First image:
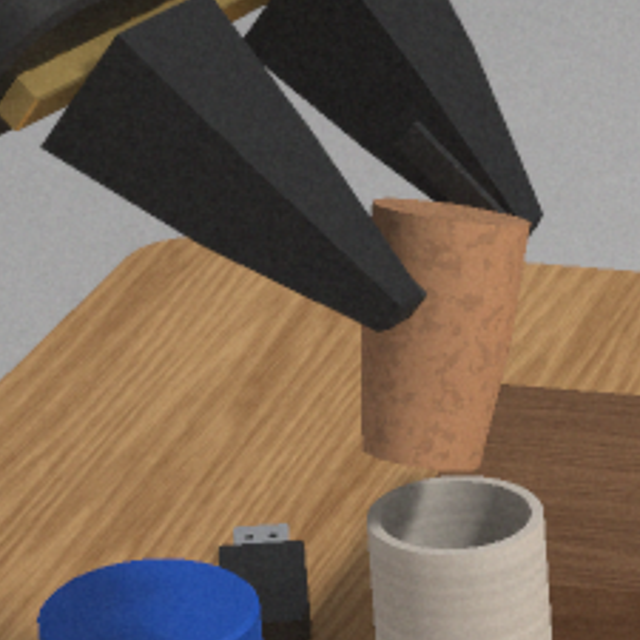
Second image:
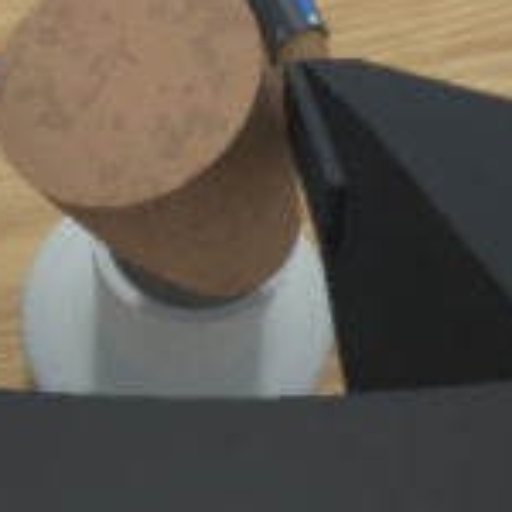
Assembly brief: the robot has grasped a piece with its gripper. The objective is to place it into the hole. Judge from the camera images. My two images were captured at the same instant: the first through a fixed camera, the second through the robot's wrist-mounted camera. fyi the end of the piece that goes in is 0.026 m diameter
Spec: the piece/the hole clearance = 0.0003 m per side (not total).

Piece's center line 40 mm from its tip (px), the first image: (449,227)
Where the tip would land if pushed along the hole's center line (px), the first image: (425,517)
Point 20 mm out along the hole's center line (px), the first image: (447,407)
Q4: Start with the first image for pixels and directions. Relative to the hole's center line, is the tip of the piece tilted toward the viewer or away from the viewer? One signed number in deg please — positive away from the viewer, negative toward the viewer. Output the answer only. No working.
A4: -15
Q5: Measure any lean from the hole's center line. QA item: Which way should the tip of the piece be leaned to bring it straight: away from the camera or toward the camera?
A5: The tip should be leaned 15° away from the camera.
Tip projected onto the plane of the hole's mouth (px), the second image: (218,249)
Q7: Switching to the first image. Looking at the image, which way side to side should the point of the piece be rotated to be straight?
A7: Right
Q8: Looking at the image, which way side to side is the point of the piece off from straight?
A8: Left
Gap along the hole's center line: 11.2 mm
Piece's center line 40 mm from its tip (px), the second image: (129,85)
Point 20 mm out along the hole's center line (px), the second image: (205,170)
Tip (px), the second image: (226,223)
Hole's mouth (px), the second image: (195,223)
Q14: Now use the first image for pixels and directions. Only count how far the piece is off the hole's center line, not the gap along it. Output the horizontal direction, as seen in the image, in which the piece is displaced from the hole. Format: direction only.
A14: left
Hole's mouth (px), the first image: (454,514)
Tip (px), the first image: (420,457)
